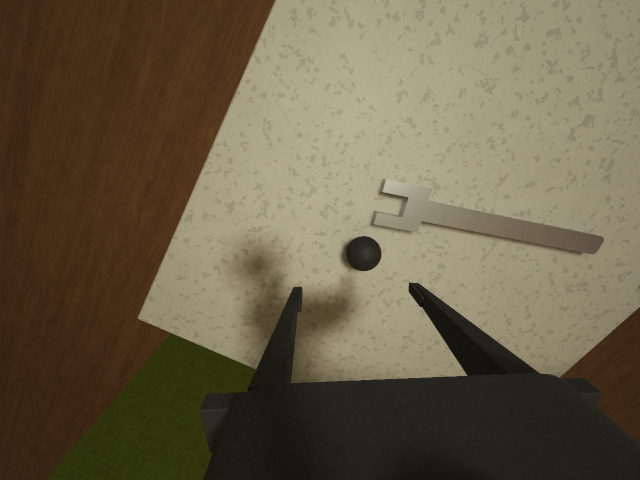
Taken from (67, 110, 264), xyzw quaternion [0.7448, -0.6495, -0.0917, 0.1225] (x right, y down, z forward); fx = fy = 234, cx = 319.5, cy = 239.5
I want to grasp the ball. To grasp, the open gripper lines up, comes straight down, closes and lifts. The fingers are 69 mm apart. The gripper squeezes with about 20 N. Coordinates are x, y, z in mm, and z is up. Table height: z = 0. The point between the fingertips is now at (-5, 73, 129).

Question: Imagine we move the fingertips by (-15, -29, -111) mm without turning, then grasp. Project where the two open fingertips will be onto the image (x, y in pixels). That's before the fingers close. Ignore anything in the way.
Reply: (331, 255) and (392, 253)

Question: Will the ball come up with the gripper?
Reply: Yes.
